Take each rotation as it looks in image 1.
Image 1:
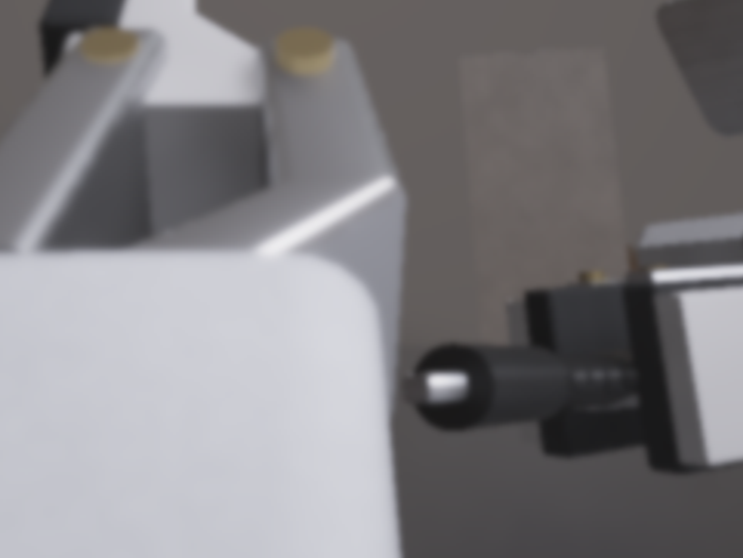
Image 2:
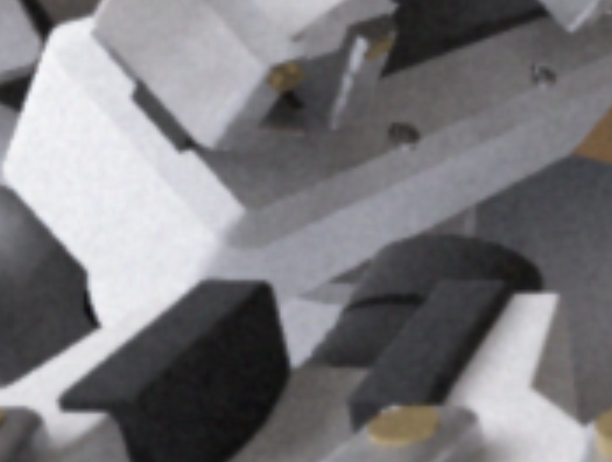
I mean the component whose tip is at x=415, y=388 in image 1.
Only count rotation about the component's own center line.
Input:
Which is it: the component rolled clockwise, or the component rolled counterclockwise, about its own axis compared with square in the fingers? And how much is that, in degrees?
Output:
counterclockwise, 5.3°
